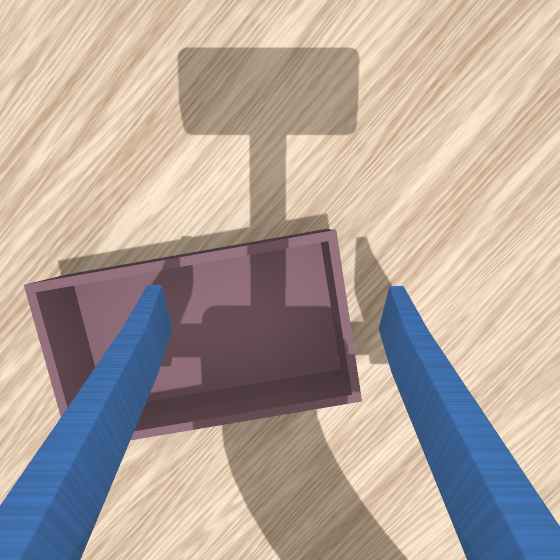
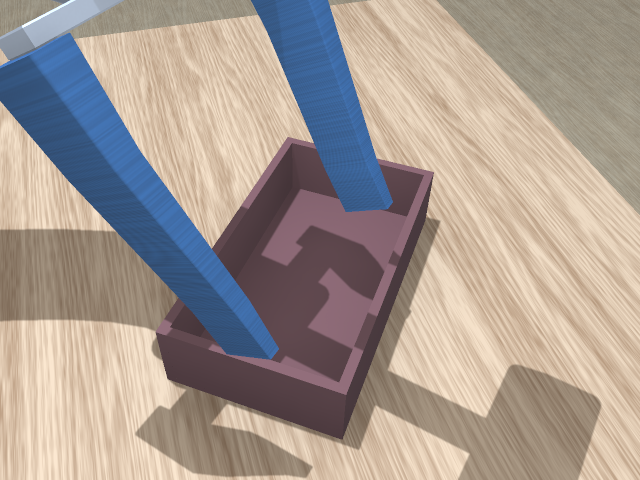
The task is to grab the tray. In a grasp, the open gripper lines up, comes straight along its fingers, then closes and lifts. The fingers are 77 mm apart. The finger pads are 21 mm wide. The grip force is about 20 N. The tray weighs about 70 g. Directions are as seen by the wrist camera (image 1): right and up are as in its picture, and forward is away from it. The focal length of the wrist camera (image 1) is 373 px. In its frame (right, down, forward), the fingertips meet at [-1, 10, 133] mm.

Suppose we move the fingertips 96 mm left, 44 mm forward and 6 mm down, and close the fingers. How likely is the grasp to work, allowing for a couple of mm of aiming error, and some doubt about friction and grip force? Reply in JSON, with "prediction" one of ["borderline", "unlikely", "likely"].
{"prediction": "likely"}
